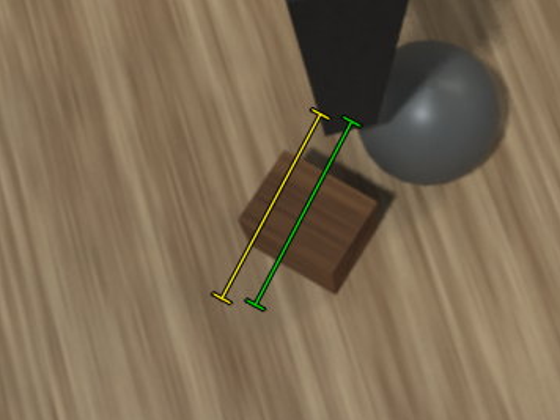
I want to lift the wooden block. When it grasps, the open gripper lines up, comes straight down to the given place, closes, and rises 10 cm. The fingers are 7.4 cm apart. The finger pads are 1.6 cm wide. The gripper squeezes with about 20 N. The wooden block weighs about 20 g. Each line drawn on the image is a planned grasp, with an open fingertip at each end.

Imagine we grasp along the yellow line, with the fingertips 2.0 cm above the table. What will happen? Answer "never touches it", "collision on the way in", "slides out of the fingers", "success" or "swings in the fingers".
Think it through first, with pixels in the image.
Open fingertips: [221, 298] and [320, 114]
Way in: clear.
The fingers overlap it by 1.1 cm from their tips.
Width at the pads: 2.9 cm
Once gripped, the pads press on it head-on.
Weight: about 20 g
Center of mass: [310, 224], 1.4 cm horizontally from the middle of where it's gripped
The pads can hold that.
Answer: success
